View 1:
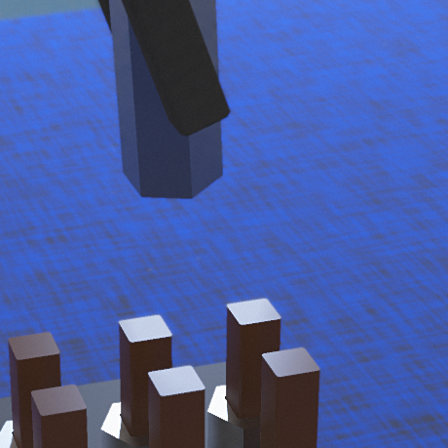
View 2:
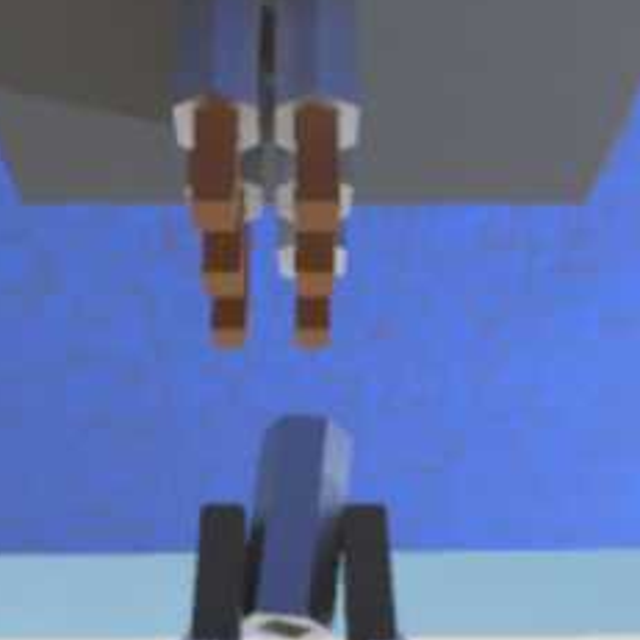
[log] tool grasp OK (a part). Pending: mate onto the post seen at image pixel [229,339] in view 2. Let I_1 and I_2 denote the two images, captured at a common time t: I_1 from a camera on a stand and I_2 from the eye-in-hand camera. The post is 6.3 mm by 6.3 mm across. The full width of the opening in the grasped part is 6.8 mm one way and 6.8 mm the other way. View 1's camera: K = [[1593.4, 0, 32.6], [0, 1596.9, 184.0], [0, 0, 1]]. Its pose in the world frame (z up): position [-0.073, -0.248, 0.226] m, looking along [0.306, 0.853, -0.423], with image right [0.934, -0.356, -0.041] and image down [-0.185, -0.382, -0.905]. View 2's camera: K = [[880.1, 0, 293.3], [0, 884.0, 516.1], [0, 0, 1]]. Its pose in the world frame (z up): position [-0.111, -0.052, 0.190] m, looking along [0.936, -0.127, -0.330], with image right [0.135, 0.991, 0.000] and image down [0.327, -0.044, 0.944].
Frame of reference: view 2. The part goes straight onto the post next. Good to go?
Not yet. Tilt the part's tail end 6 deg right and 5 deg to the far side, pivoting on its leading end. Turn it 26 deg counterclockwise, as seen from its tail end. Move the part 13 mm left and 13 mm to the far side. Then guide it straight on.
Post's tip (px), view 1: (290, 361)
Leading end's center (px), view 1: (172, 175)
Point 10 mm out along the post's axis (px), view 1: (292, 298)
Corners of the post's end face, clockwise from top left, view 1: (261, 354), (303, 347), (321, 370), (277, 377)
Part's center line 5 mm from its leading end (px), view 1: (170, 144)
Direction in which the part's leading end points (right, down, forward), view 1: [0.10, 0.84, 0.53]
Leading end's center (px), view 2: (307, 434)
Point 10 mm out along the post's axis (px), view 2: (228, 389)
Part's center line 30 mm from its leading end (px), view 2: (285, 620)
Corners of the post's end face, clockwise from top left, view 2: (210, 329), (246, 329), (248, 348), (213, 348)
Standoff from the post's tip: 24 mm
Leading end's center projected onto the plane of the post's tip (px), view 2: (306, 298)
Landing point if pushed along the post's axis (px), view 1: (173, 328)
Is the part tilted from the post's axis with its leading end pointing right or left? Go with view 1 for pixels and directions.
Right
